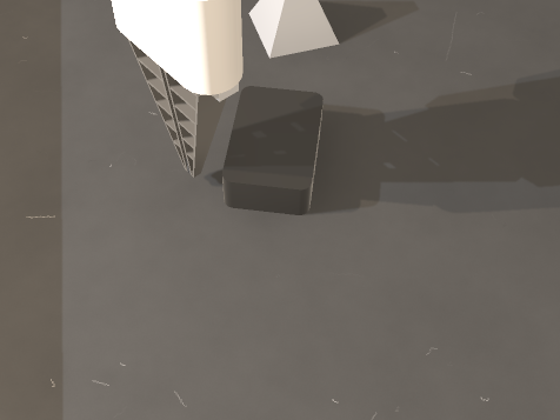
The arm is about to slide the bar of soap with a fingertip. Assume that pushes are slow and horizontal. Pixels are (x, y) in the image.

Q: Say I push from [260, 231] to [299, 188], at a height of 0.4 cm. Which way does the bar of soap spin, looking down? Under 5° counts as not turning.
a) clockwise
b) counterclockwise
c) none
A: b
